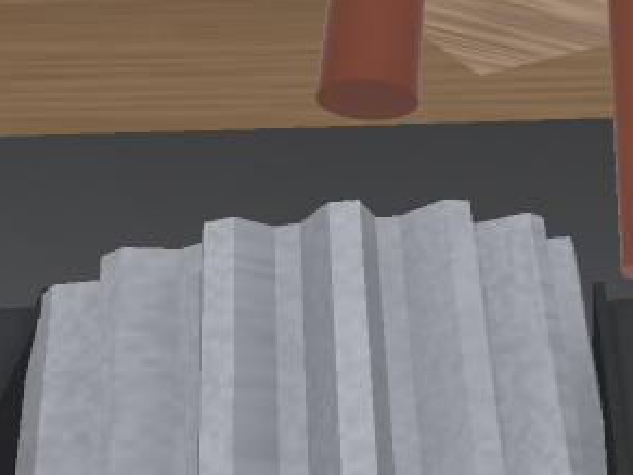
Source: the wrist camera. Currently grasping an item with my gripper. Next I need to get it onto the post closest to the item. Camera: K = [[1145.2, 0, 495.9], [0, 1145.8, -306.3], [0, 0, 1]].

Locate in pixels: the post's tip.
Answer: (367, 100)
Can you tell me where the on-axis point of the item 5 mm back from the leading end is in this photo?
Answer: (318, 391)
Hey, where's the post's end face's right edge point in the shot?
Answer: (418, 104)
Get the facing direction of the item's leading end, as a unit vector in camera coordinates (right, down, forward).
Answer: [-0.15, -0.74, 0.66]
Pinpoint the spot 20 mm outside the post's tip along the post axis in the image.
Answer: (335, 440)
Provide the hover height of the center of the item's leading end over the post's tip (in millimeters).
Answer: 13 mm
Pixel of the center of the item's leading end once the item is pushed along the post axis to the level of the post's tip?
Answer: (338, 79)
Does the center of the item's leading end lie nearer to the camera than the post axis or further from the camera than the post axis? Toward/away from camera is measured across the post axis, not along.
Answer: Nearer
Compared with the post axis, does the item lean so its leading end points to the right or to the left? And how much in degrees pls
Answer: Left, 9°
